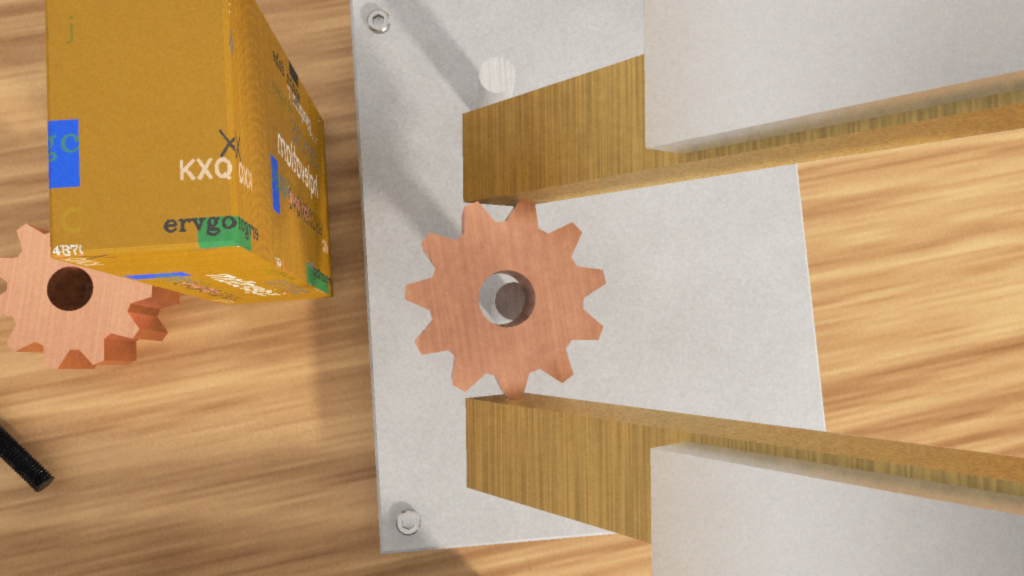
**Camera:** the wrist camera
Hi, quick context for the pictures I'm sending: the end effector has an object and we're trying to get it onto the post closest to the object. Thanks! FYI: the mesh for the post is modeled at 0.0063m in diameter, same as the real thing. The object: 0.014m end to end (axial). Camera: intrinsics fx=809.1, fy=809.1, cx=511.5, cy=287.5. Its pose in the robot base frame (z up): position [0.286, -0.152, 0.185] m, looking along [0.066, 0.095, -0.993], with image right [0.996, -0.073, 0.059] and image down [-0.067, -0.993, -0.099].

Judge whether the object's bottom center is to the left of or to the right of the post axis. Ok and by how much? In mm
2.5 mm left
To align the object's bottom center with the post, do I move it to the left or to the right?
Right
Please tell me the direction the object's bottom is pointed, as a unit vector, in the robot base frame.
[-0.03, 0.09, -1.00]
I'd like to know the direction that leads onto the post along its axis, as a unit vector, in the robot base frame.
[0.00, 0.00, -1.00]
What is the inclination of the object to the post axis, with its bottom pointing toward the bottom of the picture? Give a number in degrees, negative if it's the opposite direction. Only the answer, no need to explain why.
-4.8
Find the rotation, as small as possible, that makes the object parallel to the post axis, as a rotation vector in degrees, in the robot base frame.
[-5, -1, 0]
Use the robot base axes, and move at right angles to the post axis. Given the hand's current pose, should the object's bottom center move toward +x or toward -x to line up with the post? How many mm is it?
2.5 mm +x
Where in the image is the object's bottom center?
(499, 298)
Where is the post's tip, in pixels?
(513, 301)
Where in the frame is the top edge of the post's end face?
(513, 282)
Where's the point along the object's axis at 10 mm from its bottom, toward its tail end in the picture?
(504, 298)
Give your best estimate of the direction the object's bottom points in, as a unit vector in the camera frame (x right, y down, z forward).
[-0.09, 0.02, 1.00]
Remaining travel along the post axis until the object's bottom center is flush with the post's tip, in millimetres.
Unclear from nearly end-on: about 0 to 7 mm. A side view would help.
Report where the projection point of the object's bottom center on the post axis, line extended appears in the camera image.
(515, 299)
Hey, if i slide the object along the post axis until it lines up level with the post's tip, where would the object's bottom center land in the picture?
(498, 300)
